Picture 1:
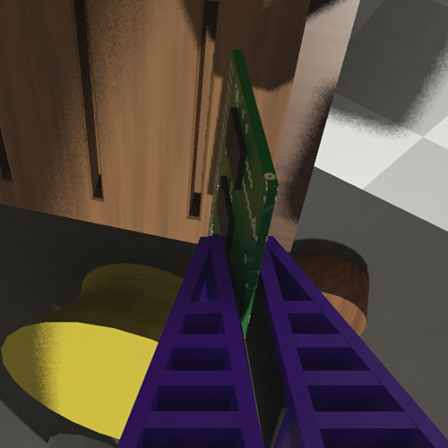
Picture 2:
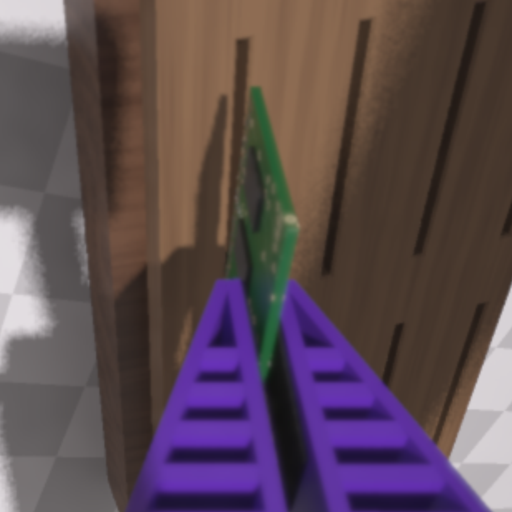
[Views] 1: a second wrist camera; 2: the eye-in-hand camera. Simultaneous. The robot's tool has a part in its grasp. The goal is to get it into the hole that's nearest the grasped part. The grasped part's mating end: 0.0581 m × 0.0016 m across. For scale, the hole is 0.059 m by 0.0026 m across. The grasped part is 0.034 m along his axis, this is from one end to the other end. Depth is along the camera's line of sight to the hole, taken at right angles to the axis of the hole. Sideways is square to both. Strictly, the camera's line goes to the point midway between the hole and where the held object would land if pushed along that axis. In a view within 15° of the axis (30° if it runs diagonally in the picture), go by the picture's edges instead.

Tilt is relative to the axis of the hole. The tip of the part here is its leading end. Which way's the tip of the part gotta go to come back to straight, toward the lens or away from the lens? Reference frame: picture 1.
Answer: Toward

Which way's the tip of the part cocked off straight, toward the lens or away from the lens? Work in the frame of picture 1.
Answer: Away

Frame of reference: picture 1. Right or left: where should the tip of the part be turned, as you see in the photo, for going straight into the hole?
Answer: right

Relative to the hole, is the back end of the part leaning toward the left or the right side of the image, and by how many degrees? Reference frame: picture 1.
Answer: Toward the right side, 16 degrees

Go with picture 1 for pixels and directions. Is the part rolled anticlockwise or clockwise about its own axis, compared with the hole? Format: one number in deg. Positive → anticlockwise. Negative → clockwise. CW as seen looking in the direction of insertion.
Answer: -1
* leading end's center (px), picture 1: (218,185)
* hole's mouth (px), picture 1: (200,128)
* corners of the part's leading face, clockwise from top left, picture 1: (231,54), (240,54), (208,281), (201,281)
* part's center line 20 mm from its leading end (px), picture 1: (231,260)
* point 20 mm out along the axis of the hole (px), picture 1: (179,199)
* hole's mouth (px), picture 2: (235,185)
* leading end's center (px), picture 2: (235,227)
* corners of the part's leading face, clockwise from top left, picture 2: (249,90), (259,90), (225,328), (218,328)
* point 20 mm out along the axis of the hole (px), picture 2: (281,238)
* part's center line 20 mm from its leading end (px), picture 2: (249,307)
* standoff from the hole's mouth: 14.4 mm
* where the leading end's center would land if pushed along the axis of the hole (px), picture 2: (206,190)
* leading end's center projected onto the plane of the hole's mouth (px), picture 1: (231,134)
